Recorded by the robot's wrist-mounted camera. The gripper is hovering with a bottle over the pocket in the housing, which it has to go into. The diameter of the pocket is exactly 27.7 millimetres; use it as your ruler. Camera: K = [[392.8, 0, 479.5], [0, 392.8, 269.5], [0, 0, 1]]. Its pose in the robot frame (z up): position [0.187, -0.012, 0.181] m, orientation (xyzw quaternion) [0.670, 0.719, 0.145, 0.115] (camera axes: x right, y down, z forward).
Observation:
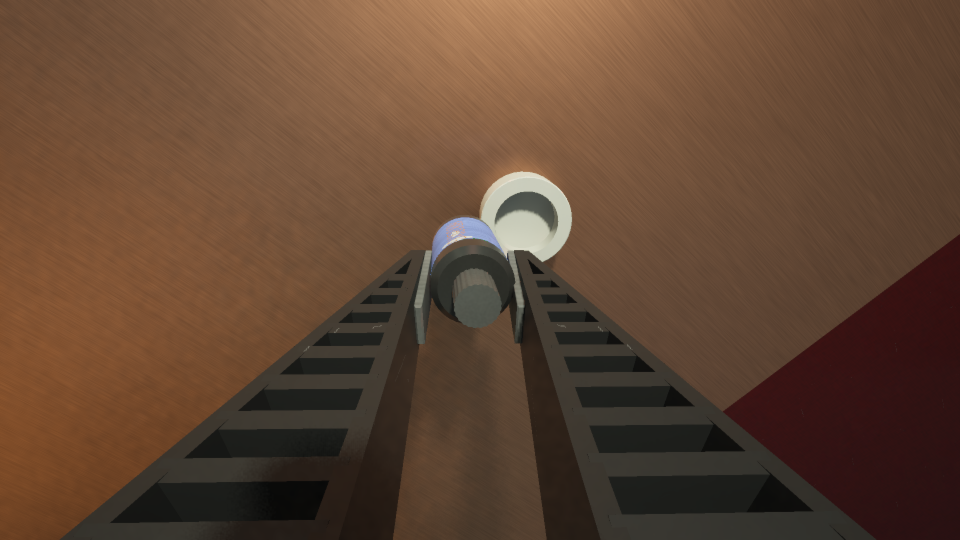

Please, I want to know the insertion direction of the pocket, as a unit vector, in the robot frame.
[0.00, 0.00, -1.00]
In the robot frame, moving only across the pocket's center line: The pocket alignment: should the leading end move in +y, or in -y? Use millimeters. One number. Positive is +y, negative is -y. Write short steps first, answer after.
Move right ≈ 26.9 mm, along [-0.32, 0.95, 0.00]
Move away from the camera ≈ 3.3 mm, along [0.95, 0.32, 0.00]
y: 26.9 × 0.95 + 3.3 × 0.32 = 26.6 mm
Answer: +26.6
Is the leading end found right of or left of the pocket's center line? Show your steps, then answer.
Leading end at x=463, y=244, pocket at x=526, y=223
Gap along the axis ≈ 18.6 mm
Pushed straight in, it lands at x=464, y=231
Its miss has a component of 62.3 px left
Scale that way ≈ 2.31 px/mm
Offset = 62.3 / 2.31 = 27.0 mm
Answer: Left
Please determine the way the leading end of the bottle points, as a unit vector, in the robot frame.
[0.04, -0.07, -1.00]
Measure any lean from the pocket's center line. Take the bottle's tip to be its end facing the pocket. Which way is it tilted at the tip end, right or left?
left
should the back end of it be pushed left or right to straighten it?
left
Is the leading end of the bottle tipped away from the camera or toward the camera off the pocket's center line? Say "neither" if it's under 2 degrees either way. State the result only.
neither
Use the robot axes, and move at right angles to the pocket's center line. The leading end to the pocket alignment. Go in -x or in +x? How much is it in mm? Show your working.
Move right ≈ 26.9 mm, along [-0.32, 0.95, 0.00]
Move away from the camera ≈ 3.3 mm, along [0.95, 0.32, 0.00]
x: 26.9 × -0.32 + 3.3 × 0.95 = -5.5 mm
Answer: -x, 5.5 mm
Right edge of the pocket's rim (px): x=557, y=215
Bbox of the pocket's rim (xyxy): [494, 191, 558, 253]
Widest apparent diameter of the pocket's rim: 65 px
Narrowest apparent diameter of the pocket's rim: 61 px
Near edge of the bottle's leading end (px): x=456, y=220
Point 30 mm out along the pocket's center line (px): x=537, y=244
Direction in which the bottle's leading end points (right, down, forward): [-0.10, -0.33, 0.94]
